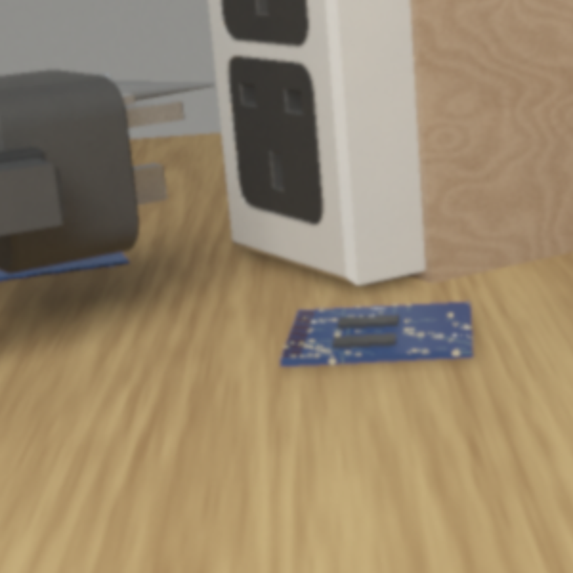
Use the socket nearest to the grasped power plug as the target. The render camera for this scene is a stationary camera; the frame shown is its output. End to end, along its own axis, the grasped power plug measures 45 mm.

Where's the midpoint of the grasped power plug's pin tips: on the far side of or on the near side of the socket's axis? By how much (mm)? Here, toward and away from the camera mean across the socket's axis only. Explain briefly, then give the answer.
Tip at (158, 148), socket at (273, 139)
Gap along the axis ≈ 29.6 mm
Pushed straight in, it lands at (272, 130)
Its miss has a component of 0.5 px to the near side
Scale that way ≈ 1.98 px/mm
Offset = 0.5 / 1.98 = 0.3 mm
So: Near side, 0.3 mm

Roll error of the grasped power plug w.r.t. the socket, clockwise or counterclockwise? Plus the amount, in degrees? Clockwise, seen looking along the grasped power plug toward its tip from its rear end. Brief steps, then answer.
Across its tip, its midline runs from (152, 96) to (164, 198)
Matched to the socket, that would run from (152, 96) to (164, 198)
So it's rolled about 0°
So: 0 degrees

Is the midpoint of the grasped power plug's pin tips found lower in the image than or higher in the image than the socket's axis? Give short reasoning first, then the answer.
Tip at (158, 148), socket at (273, 139)
Gap along the axis ≈ 29.6 mm
Pushed straight in, it lands at (272, 130)
Its miss has a component of 8.2 px toward the top of the picture
Scale that way ≈ 4.32 px/mm
Offset = 8.2 / 4.32 = 1.9 mm
So: Higher
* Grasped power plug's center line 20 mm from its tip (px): (77, 161)
